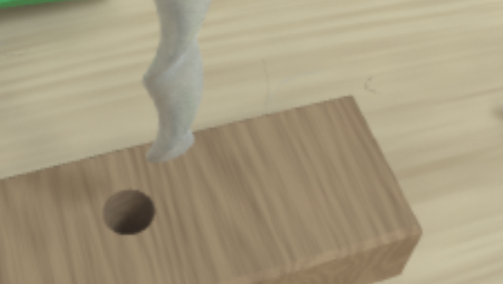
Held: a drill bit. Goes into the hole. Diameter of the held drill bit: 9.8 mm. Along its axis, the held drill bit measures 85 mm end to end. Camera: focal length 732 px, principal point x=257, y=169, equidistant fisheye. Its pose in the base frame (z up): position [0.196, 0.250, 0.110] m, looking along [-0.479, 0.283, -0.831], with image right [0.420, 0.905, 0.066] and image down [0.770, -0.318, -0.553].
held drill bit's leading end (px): x=169, y=148
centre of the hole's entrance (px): x=128, y=211
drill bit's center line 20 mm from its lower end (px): x=172, y=83
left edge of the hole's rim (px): x=102, y=214
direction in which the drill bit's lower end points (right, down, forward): [-0.12, 0.48, 0.87]
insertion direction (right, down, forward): [-0.07, 0.55, 0.83]
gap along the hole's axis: 26 mm
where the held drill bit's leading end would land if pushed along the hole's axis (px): x=174, y=220
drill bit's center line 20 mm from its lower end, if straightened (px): x=166, y=75

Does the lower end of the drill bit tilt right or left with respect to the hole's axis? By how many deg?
2° left

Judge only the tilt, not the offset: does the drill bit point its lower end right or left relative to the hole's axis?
left

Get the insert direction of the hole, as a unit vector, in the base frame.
[0.00, 0.00, -1.00]

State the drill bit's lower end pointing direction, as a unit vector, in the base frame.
[-0.10, -0.02, -1.00]

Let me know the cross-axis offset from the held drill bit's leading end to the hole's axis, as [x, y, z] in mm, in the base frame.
[-5.6, -8.2, 0.0]

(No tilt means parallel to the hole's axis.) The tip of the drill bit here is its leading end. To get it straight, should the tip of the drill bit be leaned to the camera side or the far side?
Lean it 5° to the camera side.

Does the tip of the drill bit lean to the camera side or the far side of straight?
It leans to the far side, by 5°.

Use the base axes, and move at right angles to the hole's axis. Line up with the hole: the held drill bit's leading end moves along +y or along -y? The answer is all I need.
-y

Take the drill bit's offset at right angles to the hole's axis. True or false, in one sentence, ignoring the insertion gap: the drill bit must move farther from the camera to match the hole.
True, it must move farther from the camera.
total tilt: 6°
